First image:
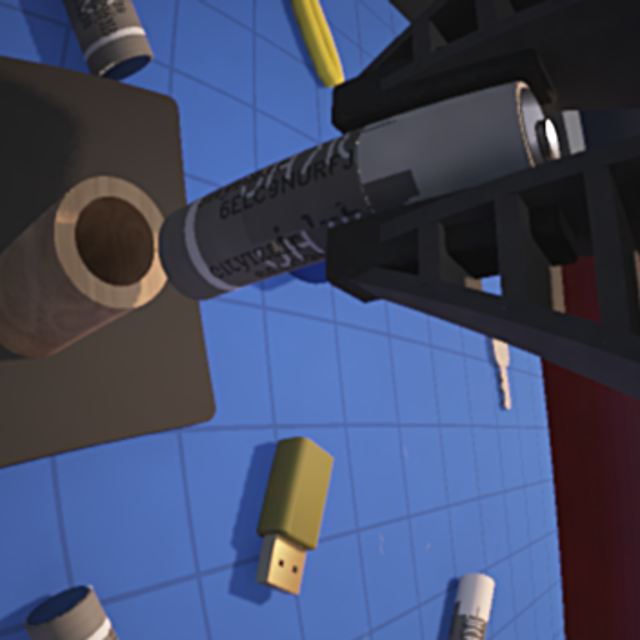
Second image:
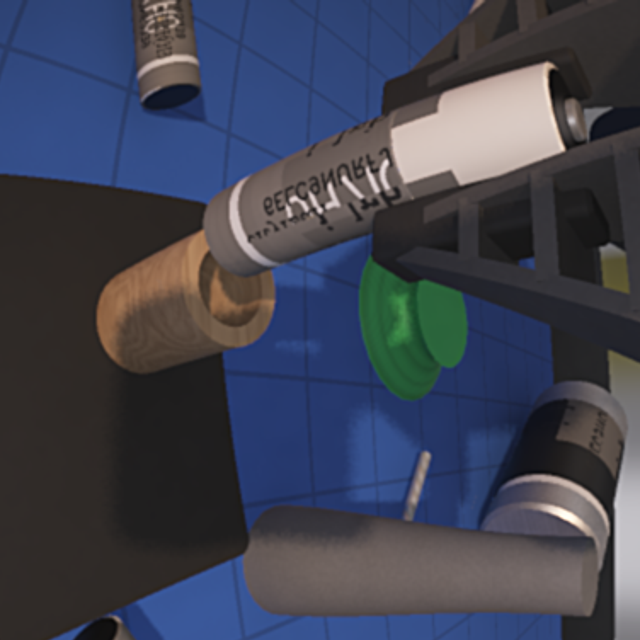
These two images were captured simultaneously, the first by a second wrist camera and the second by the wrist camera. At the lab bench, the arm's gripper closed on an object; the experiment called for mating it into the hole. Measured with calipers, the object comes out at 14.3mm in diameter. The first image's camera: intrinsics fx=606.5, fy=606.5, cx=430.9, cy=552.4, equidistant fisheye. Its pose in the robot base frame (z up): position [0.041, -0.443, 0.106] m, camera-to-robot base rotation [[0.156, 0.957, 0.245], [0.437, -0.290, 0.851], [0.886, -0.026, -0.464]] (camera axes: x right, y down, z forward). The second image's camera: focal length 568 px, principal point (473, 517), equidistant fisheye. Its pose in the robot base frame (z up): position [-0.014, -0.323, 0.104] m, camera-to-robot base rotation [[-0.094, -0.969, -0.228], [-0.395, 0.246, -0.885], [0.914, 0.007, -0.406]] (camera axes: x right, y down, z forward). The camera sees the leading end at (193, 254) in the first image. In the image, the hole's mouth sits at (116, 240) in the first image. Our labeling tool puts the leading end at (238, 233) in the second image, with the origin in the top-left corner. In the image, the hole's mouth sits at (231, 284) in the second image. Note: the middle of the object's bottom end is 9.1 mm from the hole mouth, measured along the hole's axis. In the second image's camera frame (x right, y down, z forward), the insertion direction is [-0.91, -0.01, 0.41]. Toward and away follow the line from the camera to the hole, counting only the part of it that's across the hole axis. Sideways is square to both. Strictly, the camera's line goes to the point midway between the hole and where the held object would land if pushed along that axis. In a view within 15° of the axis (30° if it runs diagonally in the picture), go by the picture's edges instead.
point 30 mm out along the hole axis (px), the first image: (267, 153)
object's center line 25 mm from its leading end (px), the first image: (338, 197)
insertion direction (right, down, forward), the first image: [-0.89, 0.03, 0.46]
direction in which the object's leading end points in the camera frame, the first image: [-0.90, 0.01, 0.43]
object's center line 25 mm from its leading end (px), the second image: (374, 176)
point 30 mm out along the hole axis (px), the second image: (381, 237)
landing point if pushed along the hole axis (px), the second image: (200, 250)
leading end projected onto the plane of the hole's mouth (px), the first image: (154, 275)
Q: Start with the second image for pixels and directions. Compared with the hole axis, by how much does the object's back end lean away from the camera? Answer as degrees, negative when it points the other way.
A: -0.9
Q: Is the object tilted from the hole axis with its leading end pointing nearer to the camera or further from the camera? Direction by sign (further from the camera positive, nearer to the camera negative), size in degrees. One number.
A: 0.9
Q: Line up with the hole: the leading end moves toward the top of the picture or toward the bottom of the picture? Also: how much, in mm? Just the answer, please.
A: 7.4 mm down
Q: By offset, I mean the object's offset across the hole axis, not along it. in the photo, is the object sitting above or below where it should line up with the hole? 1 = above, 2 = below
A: 1
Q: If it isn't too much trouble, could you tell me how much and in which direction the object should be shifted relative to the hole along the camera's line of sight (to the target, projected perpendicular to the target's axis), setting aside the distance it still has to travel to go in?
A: 4.2 mm away from the camera
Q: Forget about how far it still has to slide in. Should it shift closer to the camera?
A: No
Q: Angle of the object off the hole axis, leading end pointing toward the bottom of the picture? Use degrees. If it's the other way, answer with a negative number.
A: 1.9
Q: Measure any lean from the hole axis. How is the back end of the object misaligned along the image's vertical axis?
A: Tilted up
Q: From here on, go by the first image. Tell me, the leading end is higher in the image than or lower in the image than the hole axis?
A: lower
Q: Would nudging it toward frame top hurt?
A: No
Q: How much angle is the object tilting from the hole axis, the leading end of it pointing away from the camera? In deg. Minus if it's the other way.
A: -0.7
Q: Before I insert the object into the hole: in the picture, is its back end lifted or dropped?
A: Dropped
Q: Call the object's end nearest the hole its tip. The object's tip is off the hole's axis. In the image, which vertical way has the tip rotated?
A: Up
